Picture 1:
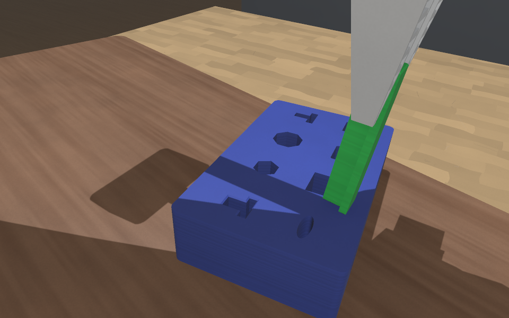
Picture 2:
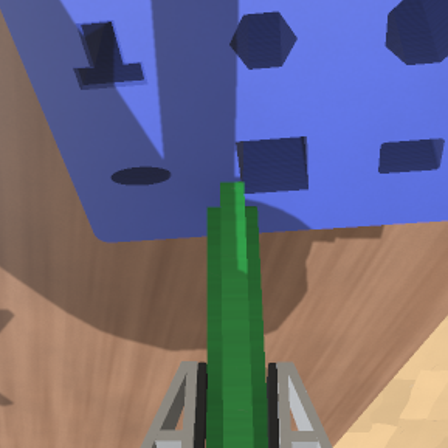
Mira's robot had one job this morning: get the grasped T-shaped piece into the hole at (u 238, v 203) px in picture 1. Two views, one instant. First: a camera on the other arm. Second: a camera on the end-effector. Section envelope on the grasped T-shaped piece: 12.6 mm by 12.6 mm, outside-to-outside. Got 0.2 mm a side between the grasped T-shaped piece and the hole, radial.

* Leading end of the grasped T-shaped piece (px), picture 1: x=337, y=201
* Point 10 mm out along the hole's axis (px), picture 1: x=238, y=186
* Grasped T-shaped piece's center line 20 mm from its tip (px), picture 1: x=349, y=167
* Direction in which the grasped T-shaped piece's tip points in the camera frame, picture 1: [-0.15, 0.80, 0.58]
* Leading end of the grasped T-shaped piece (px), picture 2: x=232, y=197
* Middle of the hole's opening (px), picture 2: x=104, y=56
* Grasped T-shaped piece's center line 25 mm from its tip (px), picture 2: x=234, y=283
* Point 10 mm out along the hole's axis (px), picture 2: x=97, y=86
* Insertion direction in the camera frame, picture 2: [0.01, -0.81, 0.59]
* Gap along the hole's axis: 0.09 cm
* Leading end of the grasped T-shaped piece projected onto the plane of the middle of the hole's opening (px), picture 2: x=232, y=195
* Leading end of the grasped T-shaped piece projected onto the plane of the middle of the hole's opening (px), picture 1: x=336, y=203

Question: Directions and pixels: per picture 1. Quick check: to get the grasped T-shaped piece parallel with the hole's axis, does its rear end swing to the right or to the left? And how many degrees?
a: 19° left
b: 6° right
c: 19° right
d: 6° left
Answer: d

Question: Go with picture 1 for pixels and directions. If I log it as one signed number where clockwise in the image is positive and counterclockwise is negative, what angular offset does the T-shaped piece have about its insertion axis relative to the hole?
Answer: 6°

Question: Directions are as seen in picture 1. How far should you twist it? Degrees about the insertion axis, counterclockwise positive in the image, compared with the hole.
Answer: +6

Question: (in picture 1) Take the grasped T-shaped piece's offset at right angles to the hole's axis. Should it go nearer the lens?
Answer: Yes

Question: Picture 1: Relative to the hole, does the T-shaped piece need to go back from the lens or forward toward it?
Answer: Forward toward the lens, 9.3 mm.

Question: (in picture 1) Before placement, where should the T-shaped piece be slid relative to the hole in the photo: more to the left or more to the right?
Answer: It should be slid more to the left.

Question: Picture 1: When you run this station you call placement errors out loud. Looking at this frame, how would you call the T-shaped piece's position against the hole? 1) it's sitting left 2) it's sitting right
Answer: 2

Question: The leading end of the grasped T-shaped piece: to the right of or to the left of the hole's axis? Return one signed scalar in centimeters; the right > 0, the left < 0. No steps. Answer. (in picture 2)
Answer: 3.09

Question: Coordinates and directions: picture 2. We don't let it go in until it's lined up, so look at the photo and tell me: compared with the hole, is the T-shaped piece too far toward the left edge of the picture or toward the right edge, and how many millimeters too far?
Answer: Toward the right edge, 30.9 mm

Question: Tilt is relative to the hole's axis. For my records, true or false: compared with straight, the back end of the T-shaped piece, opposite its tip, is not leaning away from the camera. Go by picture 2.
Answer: False

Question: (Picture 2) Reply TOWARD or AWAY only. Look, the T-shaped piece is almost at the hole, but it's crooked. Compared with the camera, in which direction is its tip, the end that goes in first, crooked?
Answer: TOWARD
